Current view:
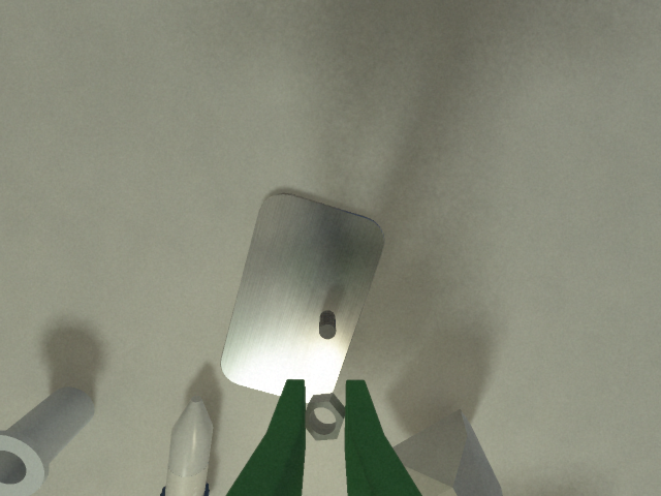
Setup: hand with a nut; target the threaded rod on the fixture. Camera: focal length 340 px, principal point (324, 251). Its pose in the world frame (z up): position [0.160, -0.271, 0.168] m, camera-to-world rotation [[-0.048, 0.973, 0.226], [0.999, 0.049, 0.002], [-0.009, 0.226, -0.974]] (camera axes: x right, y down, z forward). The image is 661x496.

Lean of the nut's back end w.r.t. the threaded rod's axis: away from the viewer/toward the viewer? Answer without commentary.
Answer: toward

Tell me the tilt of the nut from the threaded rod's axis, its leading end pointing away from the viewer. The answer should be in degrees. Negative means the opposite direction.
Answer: 11

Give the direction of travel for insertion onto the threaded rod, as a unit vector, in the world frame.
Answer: [0.00, 0.00, -1.00]

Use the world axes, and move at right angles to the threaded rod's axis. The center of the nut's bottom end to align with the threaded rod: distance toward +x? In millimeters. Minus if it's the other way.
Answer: -8.9

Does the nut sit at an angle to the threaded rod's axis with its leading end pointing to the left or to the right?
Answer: right

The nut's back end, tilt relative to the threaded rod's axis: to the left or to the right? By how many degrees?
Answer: 12° left

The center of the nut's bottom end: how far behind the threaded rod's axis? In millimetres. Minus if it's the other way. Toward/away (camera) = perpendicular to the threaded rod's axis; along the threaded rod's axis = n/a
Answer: 8.9

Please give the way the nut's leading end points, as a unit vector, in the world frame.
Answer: [0.17, 0.22, -0.96]

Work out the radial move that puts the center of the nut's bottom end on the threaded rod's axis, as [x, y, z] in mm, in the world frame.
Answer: [-8.9, -0.2, 0.0]
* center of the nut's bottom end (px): (326, 411)
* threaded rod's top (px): (327, 331)
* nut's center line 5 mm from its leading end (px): (322, 420)
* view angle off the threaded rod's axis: 26°
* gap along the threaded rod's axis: 28.0 mm
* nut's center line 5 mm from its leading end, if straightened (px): (326, 424)
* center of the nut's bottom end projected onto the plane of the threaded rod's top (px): (326, 355)
